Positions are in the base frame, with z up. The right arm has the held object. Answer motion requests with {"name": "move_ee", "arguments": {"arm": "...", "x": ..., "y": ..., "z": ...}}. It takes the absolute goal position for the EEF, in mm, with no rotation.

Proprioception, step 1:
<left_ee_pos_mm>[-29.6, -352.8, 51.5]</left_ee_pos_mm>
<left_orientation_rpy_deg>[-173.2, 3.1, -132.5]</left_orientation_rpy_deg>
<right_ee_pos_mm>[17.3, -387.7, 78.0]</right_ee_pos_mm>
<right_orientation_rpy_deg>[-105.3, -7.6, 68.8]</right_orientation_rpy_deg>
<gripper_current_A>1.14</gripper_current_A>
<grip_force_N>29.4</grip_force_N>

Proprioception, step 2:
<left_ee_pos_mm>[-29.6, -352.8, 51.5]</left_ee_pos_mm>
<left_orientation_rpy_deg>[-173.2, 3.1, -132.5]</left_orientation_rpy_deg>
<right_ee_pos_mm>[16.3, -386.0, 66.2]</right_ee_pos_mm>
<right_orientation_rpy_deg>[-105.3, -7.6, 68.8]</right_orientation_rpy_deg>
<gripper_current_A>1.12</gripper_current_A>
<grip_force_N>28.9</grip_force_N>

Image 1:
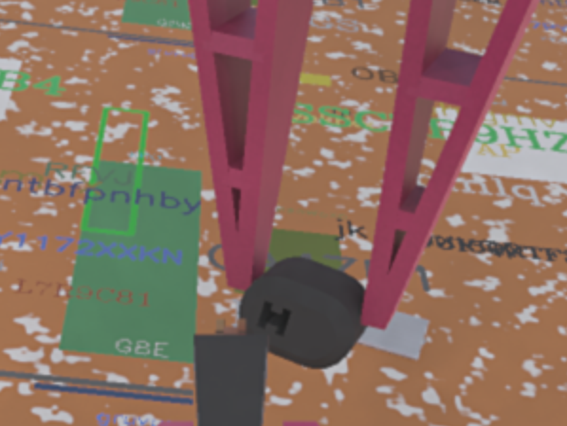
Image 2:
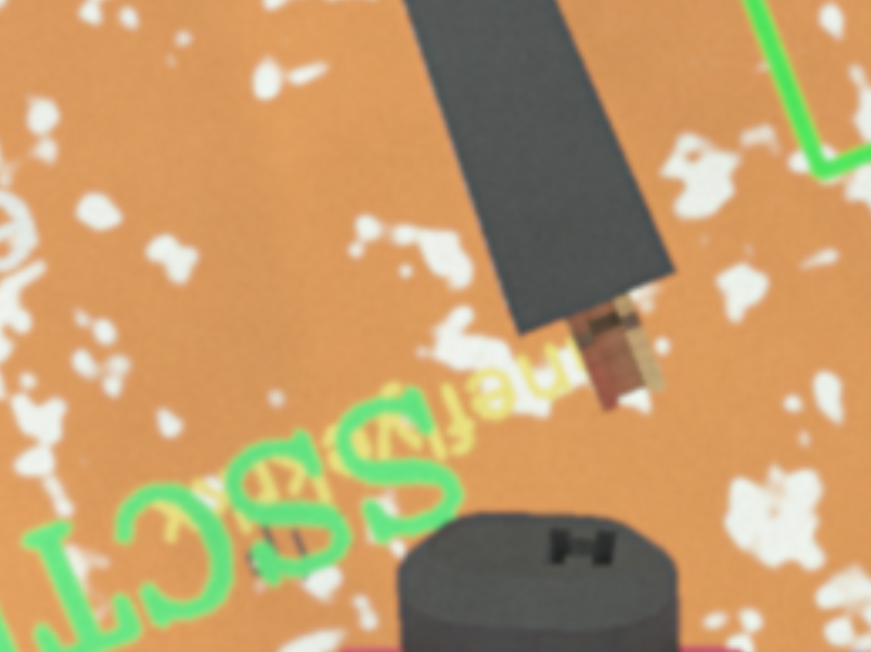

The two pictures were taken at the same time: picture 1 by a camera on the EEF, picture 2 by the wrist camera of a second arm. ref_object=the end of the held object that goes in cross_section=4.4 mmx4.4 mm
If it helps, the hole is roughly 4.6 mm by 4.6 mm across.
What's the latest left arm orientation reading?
[-173.2, 3.1, -132.5]
